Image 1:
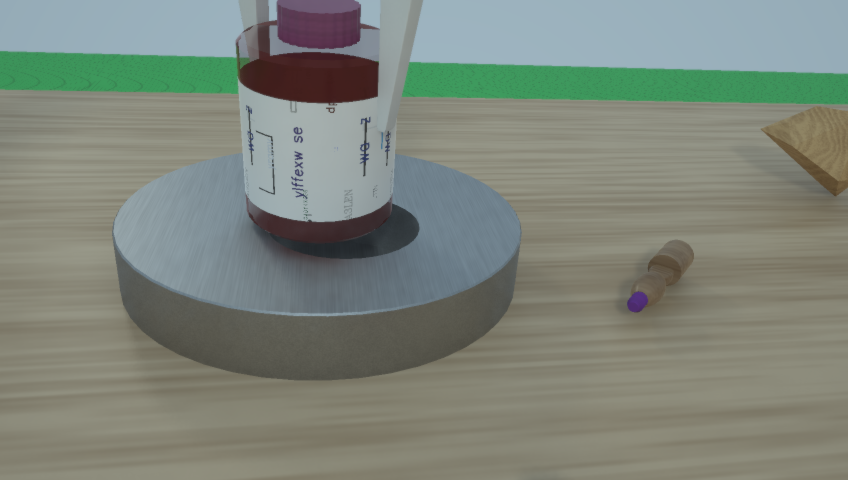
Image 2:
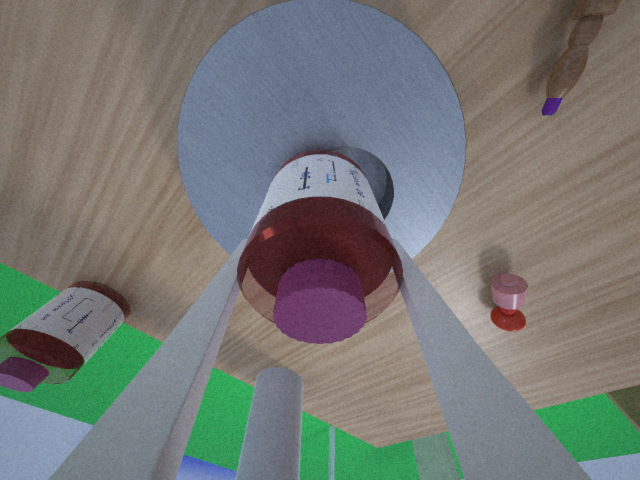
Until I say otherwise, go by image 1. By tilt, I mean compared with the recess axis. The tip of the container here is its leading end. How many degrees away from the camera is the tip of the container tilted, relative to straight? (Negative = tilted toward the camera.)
5.1°
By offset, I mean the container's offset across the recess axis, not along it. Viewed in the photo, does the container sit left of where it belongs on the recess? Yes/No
Yes
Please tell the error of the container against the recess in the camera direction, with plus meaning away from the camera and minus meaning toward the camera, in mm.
+9.4 mm
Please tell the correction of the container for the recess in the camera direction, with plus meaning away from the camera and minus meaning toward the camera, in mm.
-9.4 mm
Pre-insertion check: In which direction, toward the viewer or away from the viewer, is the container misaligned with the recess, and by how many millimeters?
Away from the viewer, 9.4 mm
